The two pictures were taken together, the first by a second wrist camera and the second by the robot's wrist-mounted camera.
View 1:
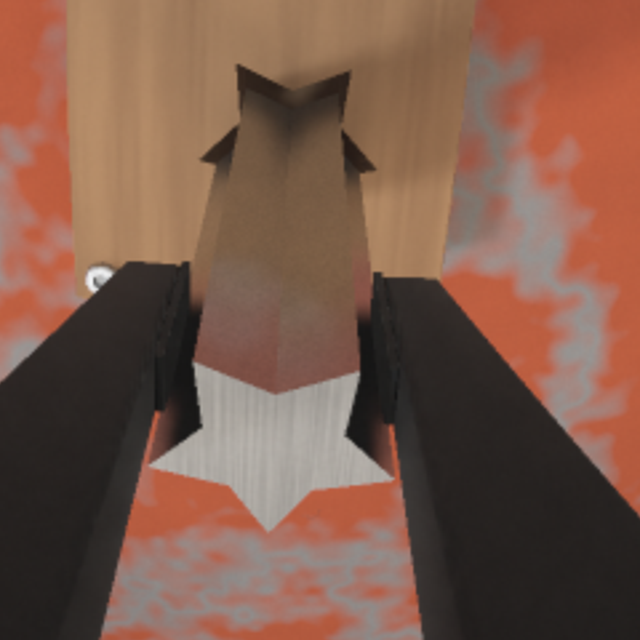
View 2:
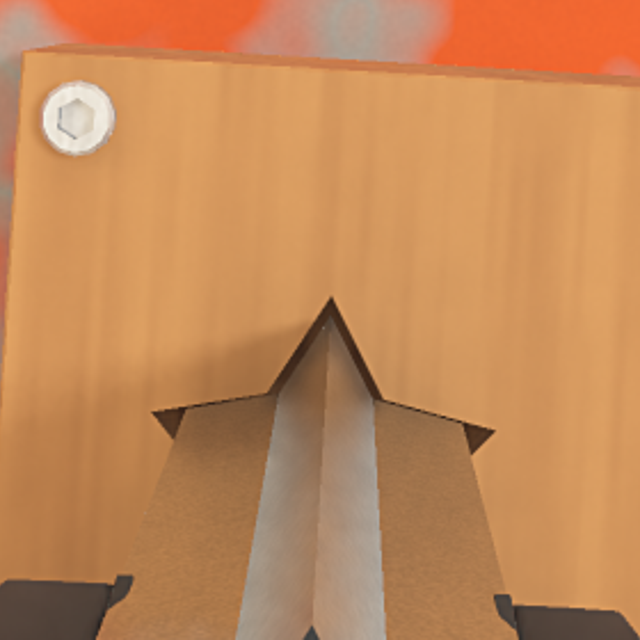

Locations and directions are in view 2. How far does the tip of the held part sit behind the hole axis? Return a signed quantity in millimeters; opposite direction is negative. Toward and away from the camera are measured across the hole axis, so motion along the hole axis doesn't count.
-1

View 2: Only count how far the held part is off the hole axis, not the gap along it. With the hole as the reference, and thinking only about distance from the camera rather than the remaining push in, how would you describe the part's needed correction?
Further from the camera

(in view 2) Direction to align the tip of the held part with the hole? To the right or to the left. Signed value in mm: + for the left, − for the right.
0

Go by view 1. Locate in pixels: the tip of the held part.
(288, 148)

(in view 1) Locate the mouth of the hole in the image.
(289, 139)

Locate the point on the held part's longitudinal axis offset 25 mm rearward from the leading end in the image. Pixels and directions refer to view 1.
(284, 219)

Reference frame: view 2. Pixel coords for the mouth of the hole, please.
(320, 477)

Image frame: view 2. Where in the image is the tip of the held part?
(321, 461)

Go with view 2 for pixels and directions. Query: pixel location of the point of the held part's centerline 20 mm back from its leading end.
(317, 534)

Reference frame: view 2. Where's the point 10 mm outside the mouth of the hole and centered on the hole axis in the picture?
(318, 512)

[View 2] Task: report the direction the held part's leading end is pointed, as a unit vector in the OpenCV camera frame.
[-0.02, 0.02, 1.00]

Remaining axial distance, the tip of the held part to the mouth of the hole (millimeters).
0 mm

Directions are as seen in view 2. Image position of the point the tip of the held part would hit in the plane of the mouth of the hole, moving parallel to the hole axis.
(322, 460)

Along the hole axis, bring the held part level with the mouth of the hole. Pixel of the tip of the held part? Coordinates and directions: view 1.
(289, 147)

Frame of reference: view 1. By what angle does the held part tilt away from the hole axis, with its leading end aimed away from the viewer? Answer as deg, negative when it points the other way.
0
